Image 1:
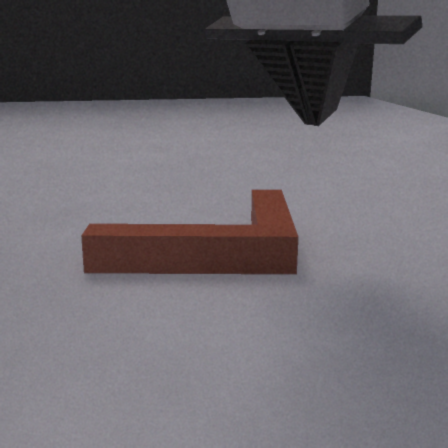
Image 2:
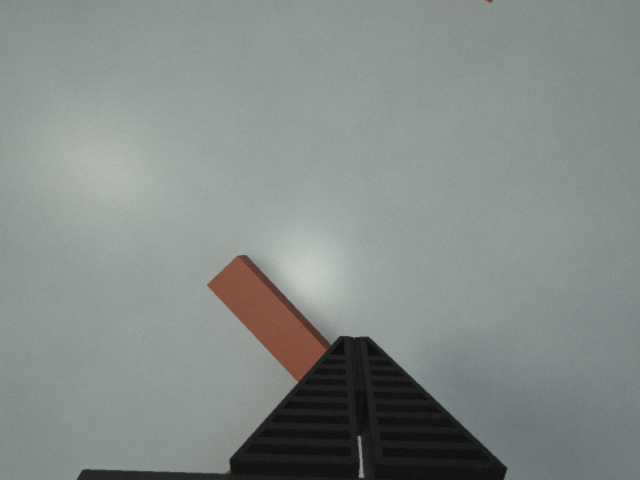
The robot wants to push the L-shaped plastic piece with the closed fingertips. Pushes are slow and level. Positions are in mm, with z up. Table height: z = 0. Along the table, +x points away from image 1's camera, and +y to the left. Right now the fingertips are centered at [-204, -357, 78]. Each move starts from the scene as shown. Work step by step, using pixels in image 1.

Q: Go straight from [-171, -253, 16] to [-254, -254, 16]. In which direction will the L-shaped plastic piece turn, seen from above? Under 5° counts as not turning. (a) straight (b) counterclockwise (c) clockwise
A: Center of mass: [225, 237]
Path: [142, 207] to [122, 255]
Looking along the push, its line passes 52 mm right of the center of mass.
Pushing on the right turns it counterclockwise.
Answer: b

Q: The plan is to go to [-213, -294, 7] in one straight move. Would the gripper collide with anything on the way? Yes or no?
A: Path of the gripper's tip: [320, 116] to [205, 244]
Height above the table: 78 mm to 7 mm
After 72 mm, a finger hits the L-shaped plastic piece at [229, 224].
Answer: Yes
